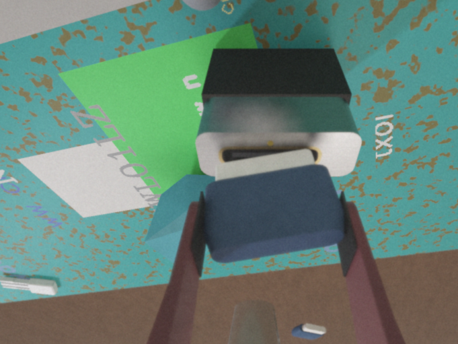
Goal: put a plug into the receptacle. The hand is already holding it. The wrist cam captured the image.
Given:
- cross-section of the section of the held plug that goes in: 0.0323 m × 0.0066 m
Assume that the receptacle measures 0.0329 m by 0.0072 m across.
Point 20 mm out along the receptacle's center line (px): [271, 204]
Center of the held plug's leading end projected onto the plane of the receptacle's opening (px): [263, 156]

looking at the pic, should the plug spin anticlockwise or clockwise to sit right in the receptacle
clockwise
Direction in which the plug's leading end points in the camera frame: [-0.11, -0.67, 0.73]

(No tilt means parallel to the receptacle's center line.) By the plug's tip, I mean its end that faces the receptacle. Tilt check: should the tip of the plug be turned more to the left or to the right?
right

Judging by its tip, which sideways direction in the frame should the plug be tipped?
Right

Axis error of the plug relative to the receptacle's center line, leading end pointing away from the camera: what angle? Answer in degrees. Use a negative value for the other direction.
0
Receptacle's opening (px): [270, 156]
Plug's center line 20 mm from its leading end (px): [272, 212]

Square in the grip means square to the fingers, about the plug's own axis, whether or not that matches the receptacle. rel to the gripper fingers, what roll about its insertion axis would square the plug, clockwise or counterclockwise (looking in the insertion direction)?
clockwise

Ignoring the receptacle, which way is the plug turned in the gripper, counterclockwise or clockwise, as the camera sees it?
It's turned counterclockwise in the gripper.

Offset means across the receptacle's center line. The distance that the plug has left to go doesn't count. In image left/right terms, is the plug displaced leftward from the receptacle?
Yes
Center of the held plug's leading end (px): [263, 162]
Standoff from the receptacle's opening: 2.8 mm
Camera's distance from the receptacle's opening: 10.4 cm
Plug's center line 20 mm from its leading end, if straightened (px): [264, 212]
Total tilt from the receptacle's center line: 6°
